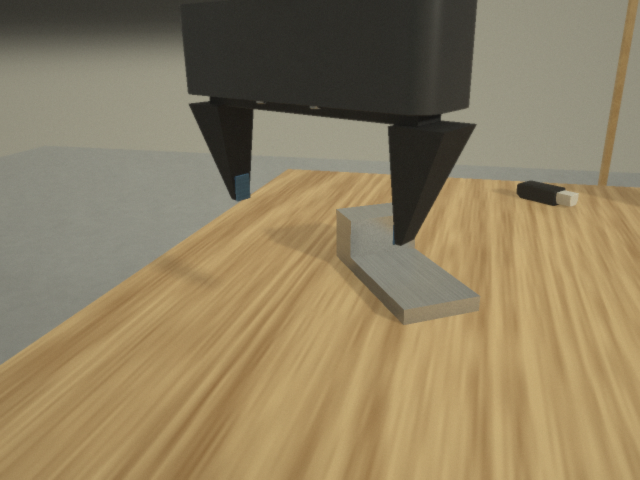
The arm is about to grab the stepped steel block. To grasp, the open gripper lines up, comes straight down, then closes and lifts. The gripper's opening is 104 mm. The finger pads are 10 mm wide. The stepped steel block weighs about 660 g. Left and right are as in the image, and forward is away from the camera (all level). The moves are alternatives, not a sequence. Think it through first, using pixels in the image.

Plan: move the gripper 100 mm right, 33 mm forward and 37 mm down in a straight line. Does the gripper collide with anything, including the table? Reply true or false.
Path of the gripper's tip: (312, 218) to (485, 258)
Height above the table: 65 mm to 28 mm
Nothing is in the way.
Answer: false

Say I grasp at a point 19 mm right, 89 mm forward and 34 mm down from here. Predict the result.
Open fingertips: (288, 209) and (407, 240)
Their height above the table: 31 mm
Way in: clear.
The fingers overlap it by 5 mm from their tips.
They meet a corner or a slope.
That's too steep for friction to hold.
Answer: It slips out as the fingers close.
